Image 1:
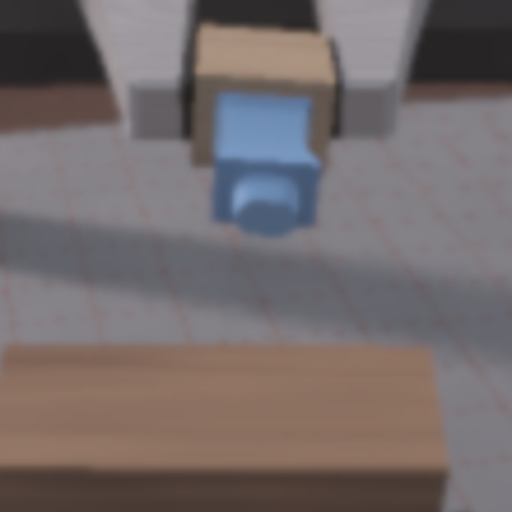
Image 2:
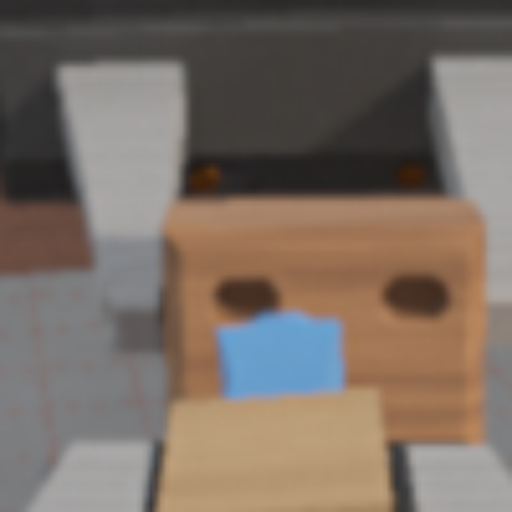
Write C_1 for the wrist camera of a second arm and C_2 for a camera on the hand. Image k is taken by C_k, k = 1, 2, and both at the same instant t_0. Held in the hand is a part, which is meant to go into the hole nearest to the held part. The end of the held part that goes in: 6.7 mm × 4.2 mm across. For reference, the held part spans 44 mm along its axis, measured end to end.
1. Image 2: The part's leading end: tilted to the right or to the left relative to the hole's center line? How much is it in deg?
Left, 0.2°
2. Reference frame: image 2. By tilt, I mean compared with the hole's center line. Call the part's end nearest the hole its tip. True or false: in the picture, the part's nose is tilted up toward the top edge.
True
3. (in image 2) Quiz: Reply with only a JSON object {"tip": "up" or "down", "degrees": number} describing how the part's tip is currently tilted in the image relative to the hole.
{"tip": "up", "degrees": 8.4}
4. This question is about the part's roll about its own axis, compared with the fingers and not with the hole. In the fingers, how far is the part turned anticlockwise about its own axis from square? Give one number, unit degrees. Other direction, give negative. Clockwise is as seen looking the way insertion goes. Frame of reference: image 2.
4.8
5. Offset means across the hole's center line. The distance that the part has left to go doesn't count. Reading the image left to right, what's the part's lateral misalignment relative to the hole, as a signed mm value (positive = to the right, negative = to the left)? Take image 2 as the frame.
+4.2 mm
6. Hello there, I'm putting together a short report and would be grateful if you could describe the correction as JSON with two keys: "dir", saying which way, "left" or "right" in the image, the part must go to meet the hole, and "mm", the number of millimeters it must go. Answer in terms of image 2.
{"dir": "left", "mm": 4.2}
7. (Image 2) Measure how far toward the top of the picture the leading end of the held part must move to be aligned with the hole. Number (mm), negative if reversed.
-3.0
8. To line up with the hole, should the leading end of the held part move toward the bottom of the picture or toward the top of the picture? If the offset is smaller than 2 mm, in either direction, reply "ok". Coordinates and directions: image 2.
Down
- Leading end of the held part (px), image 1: (266, 219)
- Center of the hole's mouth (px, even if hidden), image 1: (317, 399)
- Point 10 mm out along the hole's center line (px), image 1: (313, 330)
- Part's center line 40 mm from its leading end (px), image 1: (260, 84)
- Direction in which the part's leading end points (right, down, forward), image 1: [-0.01, 0.57, -0.82]
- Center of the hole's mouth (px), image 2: (244, 301)
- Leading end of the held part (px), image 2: (280, 333)
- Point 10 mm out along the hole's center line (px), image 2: (241, 324)
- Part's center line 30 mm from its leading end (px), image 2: (280, 486)
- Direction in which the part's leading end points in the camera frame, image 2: [0.00, -0.41, 0.91]
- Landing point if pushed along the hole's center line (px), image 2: (281, 275)
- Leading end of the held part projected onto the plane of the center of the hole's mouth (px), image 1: (270, 373)
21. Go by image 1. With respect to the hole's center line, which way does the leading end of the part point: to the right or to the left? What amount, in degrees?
Right, 0.7°
